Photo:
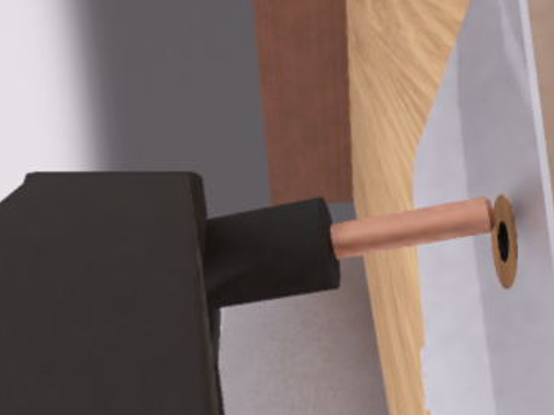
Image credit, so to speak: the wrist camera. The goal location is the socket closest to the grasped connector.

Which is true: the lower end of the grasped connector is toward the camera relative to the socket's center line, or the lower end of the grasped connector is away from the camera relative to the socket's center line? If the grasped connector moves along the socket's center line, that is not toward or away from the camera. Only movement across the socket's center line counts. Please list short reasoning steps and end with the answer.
Leading end at (492, 213), socket at (503, 241)
Gap along the axis ≈ 1.3 mm
Pushed straight in, it lands at (505, 212)
Its miss has a component of 3.3 px toward the camera
Scale that way ≈ 2.47 px/mm
Offset = 3.3 / 2.47 = 1.3 mm
So: Toward

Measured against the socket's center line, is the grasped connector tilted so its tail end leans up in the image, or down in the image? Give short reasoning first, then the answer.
Leading end at (492, 213)
30 mm back along its center line: (230, 260)
If it were straight, that would be at (217, 228)
The difference has a component of 32.3 px down in the image
At about 8.72 px/mm, that's 32.3 / 8.72 = 3.7 mm
Its tail end leans asin(3.7 / 30) = 7° that way, so its leading end points up in the image
So: Down

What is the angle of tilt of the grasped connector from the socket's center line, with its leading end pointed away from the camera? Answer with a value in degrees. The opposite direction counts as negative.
-9

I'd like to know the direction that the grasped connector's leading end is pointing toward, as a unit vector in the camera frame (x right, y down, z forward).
[0.96, -0.18, -0.23]

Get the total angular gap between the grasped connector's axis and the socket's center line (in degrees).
12
